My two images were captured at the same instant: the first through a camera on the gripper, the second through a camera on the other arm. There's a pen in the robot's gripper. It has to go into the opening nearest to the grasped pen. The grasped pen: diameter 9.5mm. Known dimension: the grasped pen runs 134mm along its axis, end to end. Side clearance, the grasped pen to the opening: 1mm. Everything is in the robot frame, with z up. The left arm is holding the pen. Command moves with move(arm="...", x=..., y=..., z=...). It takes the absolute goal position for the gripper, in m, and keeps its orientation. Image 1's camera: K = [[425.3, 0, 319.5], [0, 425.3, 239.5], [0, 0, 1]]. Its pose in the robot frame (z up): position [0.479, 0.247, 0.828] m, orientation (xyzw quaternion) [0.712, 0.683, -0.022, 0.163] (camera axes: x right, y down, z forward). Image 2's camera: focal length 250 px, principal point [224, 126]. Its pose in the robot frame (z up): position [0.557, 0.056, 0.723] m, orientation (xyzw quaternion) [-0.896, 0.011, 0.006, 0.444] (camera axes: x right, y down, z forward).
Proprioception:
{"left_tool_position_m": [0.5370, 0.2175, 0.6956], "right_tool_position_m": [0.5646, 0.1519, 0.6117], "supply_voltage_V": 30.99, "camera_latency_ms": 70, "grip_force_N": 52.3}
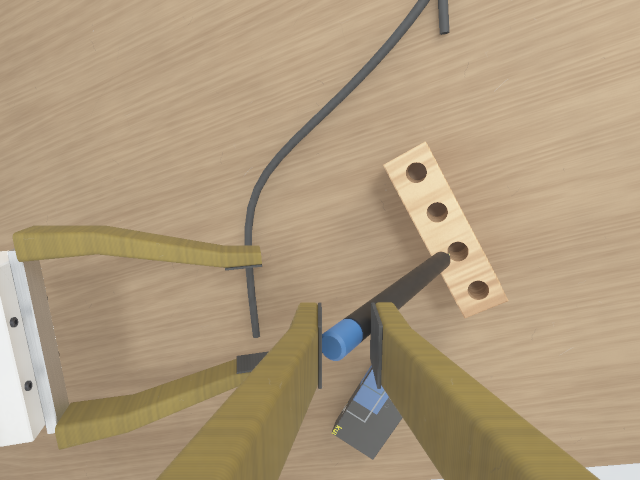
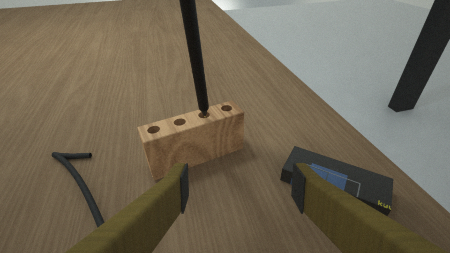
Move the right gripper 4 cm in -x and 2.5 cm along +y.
move(arm="right", x=0.5246, y=0.1769, z=0.6117)
